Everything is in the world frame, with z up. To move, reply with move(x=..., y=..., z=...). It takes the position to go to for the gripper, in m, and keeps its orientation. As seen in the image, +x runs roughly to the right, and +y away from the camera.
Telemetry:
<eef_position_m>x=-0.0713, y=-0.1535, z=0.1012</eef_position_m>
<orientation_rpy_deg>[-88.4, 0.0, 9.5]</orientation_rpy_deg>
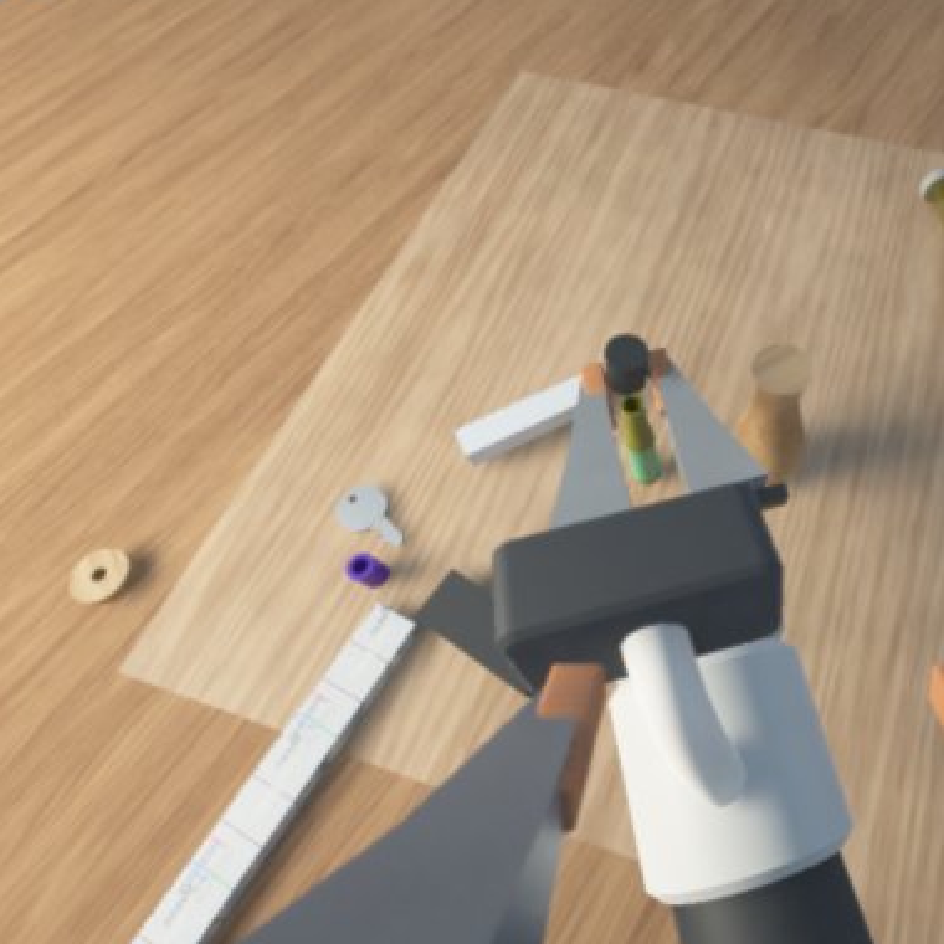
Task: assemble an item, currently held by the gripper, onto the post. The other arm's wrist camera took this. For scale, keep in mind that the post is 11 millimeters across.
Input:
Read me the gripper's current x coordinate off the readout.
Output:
-0.0713 m
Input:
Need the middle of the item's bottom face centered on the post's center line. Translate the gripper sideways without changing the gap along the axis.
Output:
move(x=-0.0718, y=-0.1501, z=0.1012)
